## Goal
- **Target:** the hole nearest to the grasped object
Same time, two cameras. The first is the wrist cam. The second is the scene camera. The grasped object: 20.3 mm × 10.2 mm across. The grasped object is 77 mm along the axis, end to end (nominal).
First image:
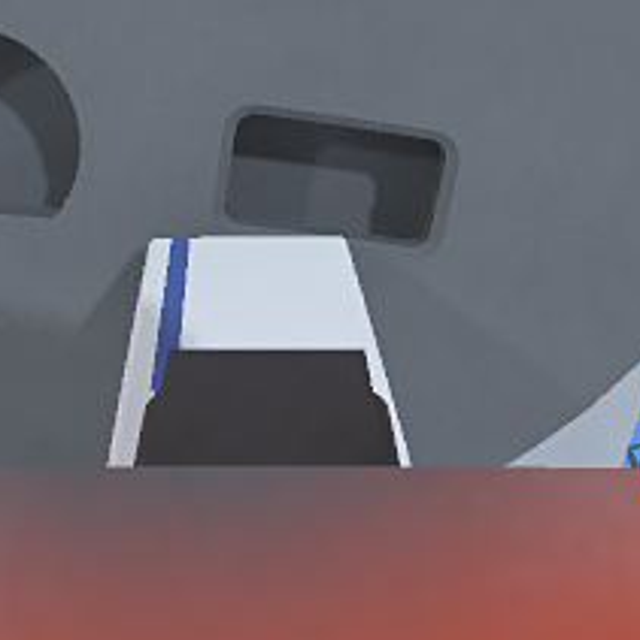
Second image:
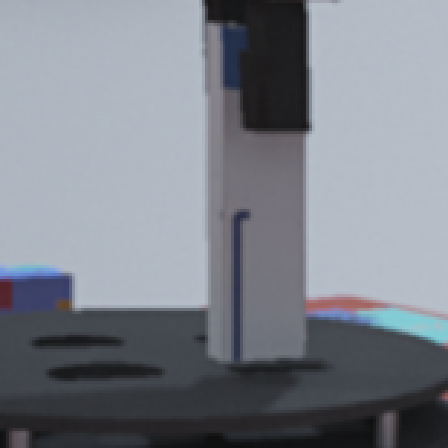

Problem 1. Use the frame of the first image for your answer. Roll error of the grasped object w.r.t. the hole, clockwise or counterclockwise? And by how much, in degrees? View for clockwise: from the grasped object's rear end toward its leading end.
counterclockwise, 8 degrees

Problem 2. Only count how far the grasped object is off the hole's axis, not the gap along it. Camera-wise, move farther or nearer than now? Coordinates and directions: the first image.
Nearer

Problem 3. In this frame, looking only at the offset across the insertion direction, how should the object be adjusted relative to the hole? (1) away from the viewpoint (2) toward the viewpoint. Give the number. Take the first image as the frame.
2
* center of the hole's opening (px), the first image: (336, 184)
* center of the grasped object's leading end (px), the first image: (248, 281)
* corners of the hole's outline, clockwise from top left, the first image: (237, 114), (451, 145), (428, 253), (222, 226)
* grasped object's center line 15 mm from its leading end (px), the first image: (250, 341)
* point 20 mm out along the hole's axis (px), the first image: (357, 248)
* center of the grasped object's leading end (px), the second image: (257, 356)
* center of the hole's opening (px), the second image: (279, 365)
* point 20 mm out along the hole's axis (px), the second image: (279, 285)
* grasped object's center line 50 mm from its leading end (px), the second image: (257, 145)
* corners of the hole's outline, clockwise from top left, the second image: (226, 363), (318, 359), (332, 368), (238, 372)
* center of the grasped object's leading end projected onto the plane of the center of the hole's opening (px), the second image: (257, 375)
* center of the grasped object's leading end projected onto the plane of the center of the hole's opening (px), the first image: (247, 266)

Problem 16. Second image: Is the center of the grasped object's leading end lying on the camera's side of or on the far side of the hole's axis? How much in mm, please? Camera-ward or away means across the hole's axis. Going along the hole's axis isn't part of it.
camera's side, 12 mm

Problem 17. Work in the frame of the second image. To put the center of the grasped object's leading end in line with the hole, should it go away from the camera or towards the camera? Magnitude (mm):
away, 12 mm

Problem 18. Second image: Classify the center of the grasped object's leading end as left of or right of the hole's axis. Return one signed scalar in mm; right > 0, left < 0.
-5

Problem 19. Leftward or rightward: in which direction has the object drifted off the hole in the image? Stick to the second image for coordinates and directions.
Leftward
